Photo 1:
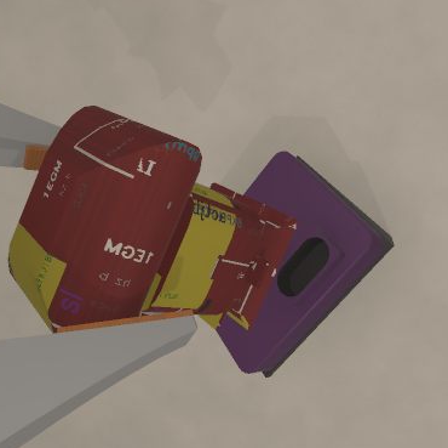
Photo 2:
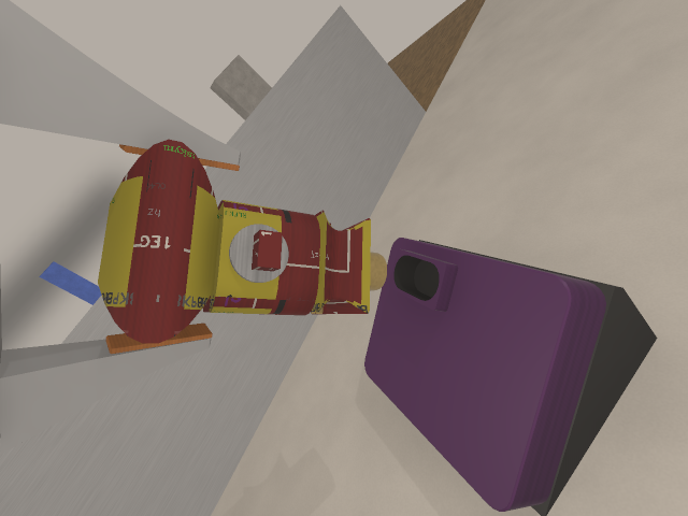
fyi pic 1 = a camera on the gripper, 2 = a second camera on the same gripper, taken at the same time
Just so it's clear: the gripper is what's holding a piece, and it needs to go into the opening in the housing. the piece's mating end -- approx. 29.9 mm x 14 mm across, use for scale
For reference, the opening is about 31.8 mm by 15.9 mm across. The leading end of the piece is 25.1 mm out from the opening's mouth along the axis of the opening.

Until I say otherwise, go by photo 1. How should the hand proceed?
Tilt the piece's back end 3° towards the camera, pivoting on its tip. Turn it 19° clockwise, as seen from its back end. Shift the piece 2.1 mm up in the image and 3.1 mm towards the camera. Then slide it straight in.

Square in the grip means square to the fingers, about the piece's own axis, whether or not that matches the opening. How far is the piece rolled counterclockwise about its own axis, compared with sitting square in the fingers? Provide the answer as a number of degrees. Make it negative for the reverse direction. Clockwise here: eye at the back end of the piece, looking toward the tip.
29

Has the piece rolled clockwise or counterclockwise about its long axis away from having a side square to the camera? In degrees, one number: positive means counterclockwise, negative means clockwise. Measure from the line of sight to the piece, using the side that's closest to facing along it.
-14

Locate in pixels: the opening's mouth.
[302, 267]

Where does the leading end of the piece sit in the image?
[264, 263]

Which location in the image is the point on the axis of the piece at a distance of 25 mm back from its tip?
[221, 253]

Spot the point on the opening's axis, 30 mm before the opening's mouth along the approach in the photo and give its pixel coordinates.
[264, 258]

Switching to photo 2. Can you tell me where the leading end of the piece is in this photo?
[366, 274]

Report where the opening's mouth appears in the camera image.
[414, 276]

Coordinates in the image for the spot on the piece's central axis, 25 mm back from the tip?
[306, 268]

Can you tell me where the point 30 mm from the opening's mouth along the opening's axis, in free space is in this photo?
[352, 266]

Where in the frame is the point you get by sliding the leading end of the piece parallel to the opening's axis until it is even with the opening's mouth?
[418, 281]

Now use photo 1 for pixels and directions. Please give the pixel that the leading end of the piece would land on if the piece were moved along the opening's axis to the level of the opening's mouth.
[295, 270]

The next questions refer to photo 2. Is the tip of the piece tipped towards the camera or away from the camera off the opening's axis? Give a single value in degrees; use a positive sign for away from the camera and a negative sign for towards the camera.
1
